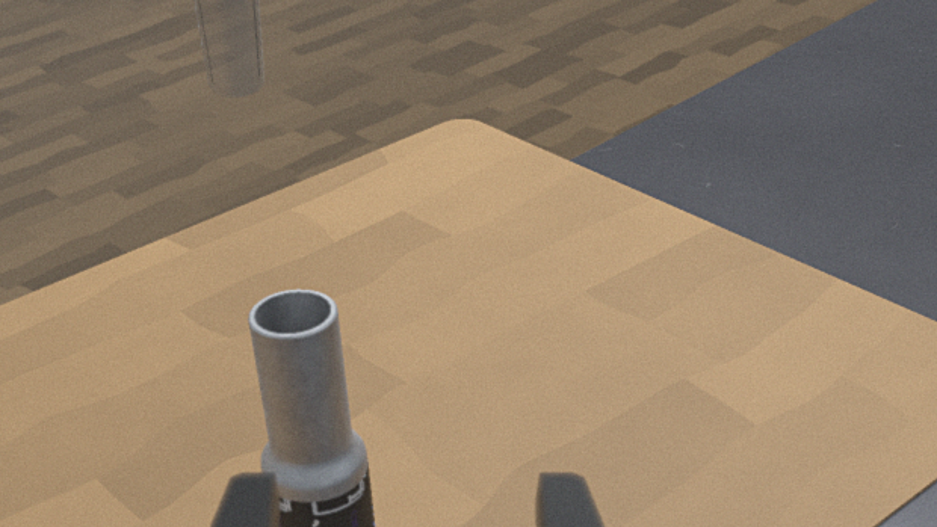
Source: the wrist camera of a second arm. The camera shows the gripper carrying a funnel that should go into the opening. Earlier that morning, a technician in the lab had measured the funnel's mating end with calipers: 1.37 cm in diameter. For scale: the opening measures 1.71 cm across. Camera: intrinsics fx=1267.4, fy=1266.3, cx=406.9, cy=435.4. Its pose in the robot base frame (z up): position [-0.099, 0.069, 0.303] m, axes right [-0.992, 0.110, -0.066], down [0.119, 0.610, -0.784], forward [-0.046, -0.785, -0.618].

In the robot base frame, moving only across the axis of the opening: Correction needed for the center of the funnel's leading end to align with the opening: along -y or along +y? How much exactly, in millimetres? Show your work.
Move right ≈ 4.4 mm, along [-1.00, -0.05, 0.00]
Move to the far side ≈ 0.5 mm, along [0.05, -1.00, 0.00]
y: 4.4 × -0.05 + 0.5 × -1.0 = -0.7 mm
Answer: 0.7 mm -y
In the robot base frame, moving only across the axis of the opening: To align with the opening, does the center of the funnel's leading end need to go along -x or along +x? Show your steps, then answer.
Move right ≈ 4.4 mm, along [-1.00, -0.05, 0.00]
Move to the far side ≈ 0.5 mm, along [0.05, -1.00, 0.00]
x: 4.4 × -1.0 + 0.5 × 0.05 = -4.4 mm
Answer: -x
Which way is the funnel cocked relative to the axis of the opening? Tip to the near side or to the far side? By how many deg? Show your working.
Tip at (236, 81)
10 mm back along its center line: (230, 34)
If it were straight, that would be at (228, 31)
The difference has a component of 3.2 px to the near side
At about 1.9 px/mm, that's 3.2 / 1.9 = 1.7 mm
Its top leans asin(1.7 / 10) = 10° that way, so its tip points to the far side
Answer: 10 deg to the far side
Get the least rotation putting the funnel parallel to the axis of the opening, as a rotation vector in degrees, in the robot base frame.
[10, 2, 0]
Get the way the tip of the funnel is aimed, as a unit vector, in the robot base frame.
[0.04, -0.17, -0.99]
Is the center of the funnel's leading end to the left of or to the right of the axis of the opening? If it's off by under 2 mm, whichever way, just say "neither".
left
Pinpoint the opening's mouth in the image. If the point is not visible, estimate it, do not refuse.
(292, 312)
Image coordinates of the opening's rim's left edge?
(254, 317)
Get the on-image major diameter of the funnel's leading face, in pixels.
56
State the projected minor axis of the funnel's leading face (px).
31
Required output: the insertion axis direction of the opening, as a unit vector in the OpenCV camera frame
[0.07, 0.78, 0.62]
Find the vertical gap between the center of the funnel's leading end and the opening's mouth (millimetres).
54.0
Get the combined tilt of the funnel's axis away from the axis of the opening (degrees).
10
